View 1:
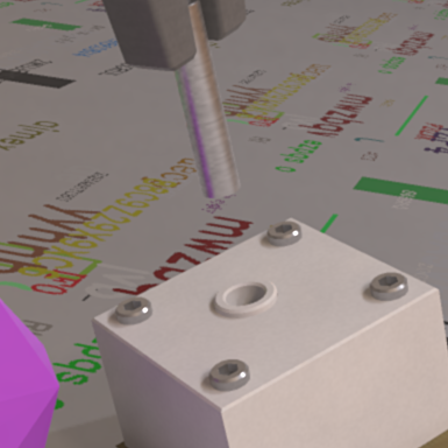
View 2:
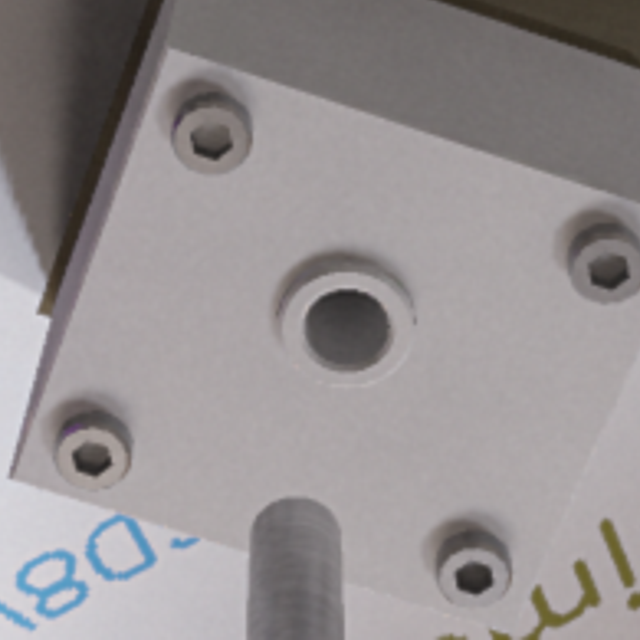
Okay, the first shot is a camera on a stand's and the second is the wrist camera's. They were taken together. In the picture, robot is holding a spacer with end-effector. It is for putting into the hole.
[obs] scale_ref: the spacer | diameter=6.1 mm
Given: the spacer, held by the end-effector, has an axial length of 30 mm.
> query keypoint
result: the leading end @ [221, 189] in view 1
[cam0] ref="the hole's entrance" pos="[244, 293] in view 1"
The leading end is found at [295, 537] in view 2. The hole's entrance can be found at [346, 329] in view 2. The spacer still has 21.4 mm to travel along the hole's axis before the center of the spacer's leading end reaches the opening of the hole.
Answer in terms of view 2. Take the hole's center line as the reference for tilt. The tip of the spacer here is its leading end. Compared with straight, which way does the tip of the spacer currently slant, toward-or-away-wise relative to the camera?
Away from the camera

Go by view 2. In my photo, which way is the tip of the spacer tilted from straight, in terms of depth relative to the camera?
Away from the camera

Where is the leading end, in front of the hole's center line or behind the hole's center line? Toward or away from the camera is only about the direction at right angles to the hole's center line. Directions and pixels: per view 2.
behind

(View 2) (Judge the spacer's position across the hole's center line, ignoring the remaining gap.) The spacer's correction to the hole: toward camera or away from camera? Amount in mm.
Toward camera, 2.8 mm.
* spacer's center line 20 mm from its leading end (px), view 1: [193, 68]
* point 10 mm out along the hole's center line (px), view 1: [233, 240]
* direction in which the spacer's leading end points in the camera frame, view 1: [0.20, 0.90, 0.38]
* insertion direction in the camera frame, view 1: [0.19, 0.89, 0.42]
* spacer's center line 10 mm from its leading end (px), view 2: [295, 634]
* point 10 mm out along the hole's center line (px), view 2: [345, 404]
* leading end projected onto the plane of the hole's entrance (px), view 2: [304, 360]
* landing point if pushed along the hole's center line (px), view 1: [246, 306]
